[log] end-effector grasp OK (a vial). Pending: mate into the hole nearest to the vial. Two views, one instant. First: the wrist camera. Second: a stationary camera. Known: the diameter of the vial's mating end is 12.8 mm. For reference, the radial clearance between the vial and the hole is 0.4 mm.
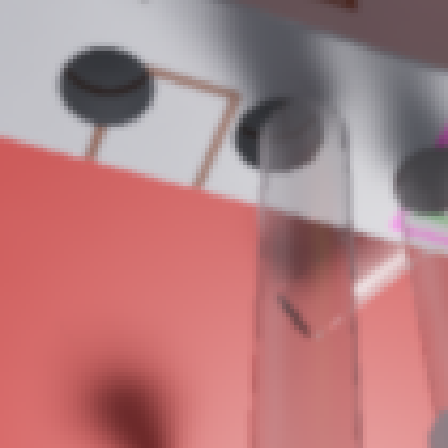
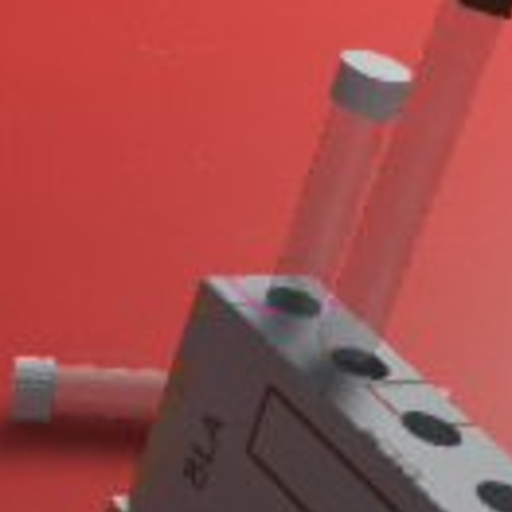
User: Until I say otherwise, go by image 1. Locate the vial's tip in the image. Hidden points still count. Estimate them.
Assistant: [305, 136]

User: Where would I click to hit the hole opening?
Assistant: [278, 137]

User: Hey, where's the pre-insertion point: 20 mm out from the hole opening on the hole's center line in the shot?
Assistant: [288, 229]

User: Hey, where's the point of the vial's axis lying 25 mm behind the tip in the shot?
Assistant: [305, 233]

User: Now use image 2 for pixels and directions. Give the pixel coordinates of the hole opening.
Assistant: [360, 362]

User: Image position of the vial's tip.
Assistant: [345, 346]

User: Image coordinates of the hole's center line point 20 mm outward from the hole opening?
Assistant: [388, 283]

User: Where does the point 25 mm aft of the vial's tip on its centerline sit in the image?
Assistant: [379, 255]

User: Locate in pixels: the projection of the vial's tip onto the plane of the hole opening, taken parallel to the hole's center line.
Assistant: [341, 356]

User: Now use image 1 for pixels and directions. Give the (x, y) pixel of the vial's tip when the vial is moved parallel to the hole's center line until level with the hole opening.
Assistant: [303, 124]

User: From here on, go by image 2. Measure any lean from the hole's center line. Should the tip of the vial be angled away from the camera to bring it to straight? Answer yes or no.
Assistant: no

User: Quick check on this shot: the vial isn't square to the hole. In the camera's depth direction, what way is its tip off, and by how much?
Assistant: Away from the camera, 10°
